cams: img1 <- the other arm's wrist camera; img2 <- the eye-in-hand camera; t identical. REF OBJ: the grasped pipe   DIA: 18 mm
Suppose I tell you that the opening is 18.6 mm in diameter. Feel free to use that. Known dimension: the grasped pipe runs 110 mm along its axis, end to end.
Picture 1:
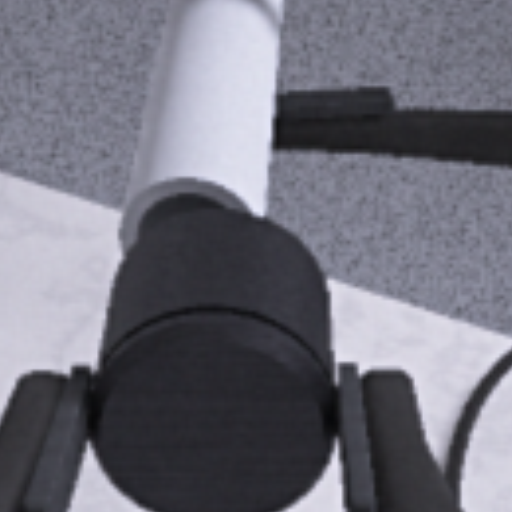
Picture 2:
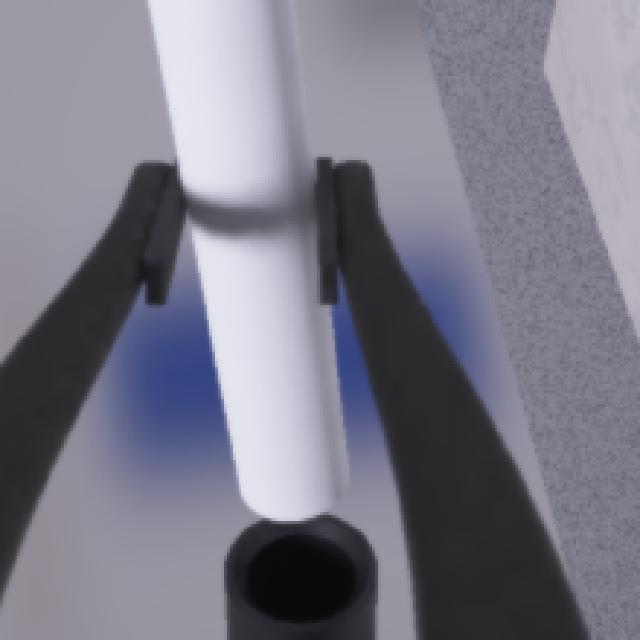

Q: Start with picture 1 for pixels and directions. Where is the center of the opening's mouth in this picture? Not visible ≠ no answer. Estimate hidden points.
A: [220, 309]
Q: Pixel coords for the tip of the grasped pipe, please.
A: [190, 240]
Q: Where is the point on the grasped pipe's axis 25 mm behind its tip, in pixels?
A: [205, 141]
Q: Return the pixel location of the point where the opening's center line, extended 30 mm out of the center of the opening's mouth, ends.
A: [227, 198]
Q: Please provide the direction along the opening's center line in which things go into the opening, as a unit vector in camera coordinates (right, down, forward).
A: [0.00, 0.55, -0.83]
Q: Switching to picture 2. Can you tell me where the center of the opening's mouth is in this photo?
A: [301, 567]
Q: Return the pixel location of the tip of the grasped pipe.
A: [294, 478]
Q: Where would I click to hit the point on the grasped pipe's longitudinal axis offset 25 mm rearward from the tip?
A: [276, 359]
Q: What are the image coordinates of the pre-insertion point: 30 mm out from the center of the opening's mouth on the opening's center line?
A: [299, 428]
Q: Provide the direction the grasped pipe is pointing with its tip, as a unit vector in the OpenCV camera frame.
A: [0.11, 0.86, 0.50]
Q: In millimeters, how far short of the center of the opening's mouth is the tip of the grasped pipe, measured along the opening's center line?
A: 15.8 mm
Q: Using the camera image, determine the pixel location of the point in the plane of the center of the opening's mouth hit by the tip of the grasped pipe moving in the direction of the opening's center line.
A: [295, 548]
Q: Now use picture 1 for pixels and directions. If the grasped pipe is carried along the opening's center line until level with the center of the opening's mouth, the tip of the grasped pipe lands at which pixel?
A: [184, 302]
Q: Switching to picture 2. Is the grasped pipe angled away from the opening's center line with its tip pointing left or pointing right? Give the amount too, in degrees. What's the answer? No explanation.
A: 6° right
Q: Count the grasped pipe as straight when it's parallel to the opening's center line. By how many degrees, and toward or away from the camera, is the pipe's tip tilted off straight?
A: 2 degrees, away from the camera.
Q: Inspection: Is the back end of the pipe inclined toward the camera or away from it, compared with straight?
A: The back end is inclined 2° toward the camera.
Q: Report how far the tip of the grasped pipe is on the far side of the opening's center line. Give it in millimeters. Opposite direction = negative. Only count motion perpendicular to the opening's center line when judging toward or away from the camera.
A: 4.2
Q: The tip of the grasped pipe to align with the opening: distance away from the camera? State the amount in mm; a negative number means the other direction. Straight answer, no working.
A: -4.2
